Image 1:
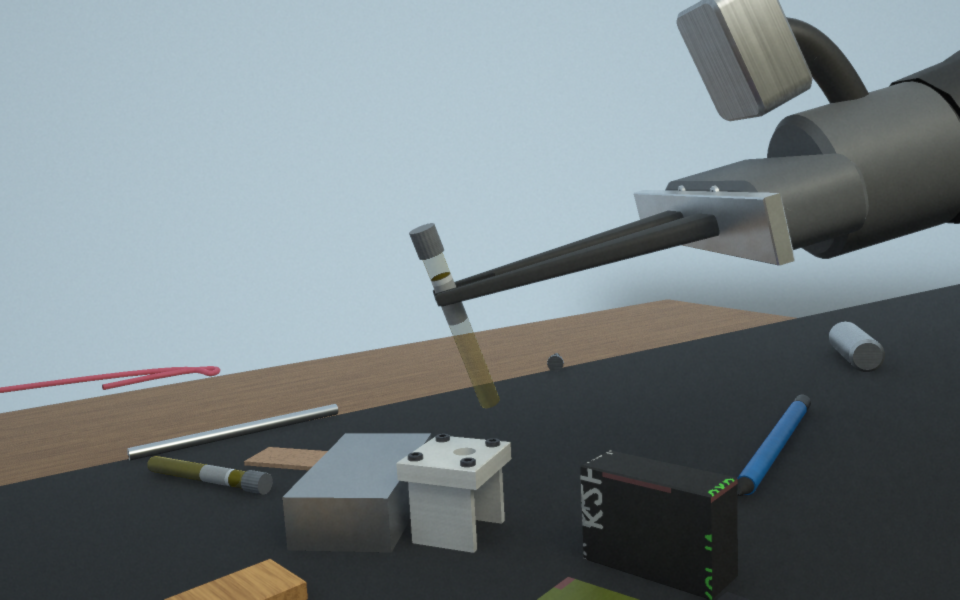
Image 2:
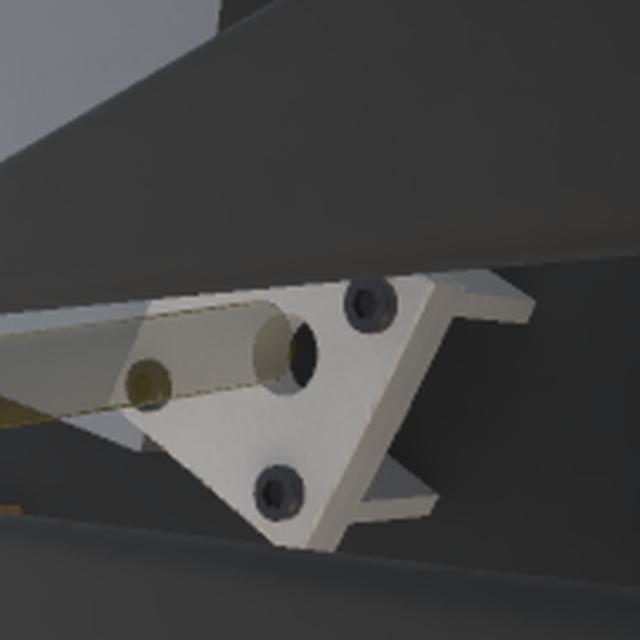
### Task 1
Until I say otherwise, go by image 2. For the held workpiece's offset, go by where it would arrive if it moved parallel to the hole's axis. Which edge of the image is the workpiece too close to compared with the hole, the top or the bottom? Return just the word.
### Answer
top
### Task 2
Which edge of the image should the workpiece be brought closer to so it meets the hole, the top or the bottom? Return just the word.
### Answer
bottom
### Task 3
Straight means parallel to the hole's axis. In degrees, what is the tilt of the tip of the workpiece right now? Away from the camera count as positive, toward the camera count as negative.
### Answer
-18°
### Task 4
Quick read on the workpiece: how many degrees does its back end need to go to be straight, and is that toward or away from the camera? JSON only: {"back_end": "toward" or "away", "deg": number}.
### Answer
{"back_end": "toward", "deg": 18}
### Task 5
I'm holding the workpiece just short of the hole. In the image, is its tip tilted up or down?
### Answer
Up
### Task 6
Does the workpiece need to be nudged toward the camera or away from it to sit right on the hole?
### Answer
Away from it
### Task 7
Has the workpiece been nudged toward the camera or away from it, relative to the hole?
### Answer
Toward it
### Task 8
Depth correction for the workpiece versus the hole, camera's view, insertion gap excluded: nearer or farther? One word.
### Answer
farther
